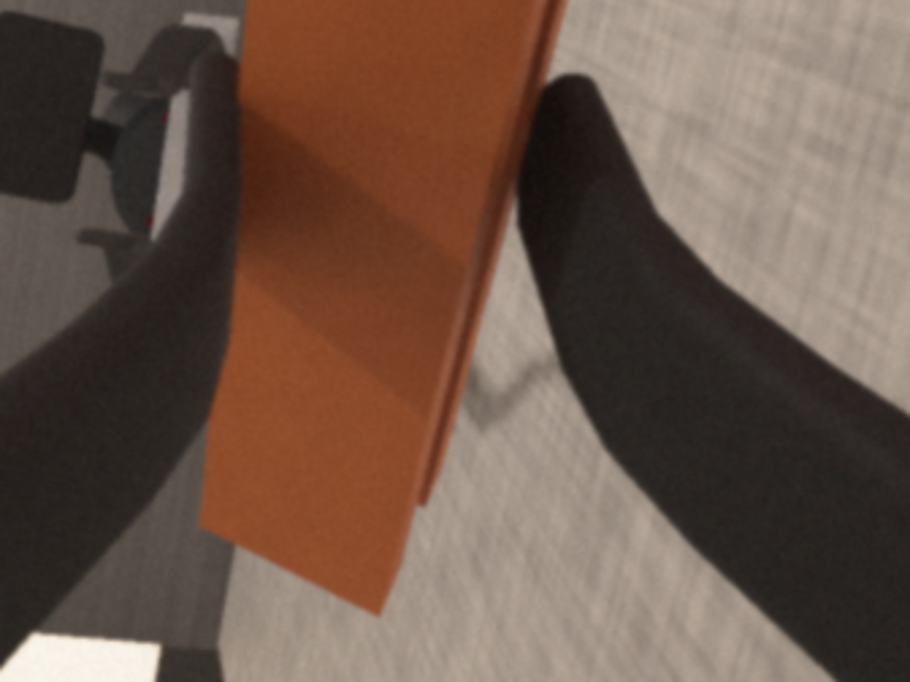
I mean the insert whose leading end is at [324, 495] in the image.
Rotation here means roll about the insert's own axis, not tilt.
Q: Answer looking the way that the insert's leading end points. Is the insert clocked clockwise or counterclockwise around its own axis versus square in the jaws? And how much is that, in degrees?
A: Clockwise, 25 deg
